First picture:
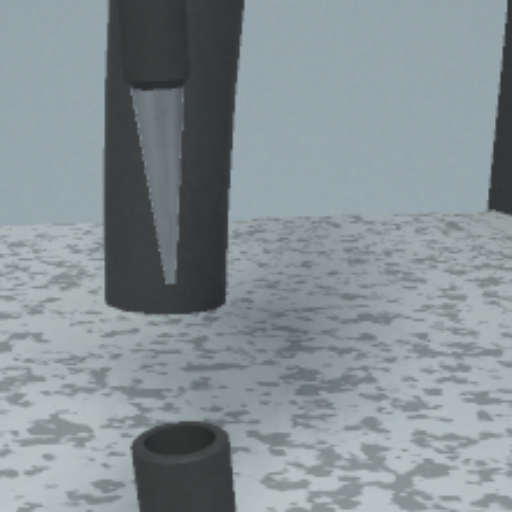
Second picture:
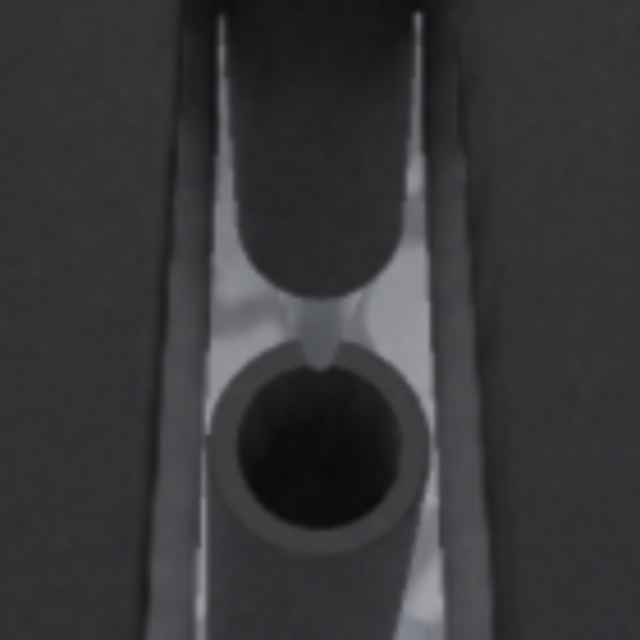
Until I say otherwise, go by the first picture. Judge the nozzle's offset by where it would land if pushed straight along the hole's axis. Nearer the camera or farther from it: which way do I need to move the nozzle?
Nearer the camera.
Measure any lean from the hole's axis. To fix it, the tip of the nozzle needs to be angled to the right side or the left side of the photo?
It needs to be angled to the right side.
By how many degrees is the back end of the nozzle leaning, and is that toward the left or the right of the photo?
2°, toward the right.
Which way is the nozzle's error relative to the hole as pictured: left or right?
Right
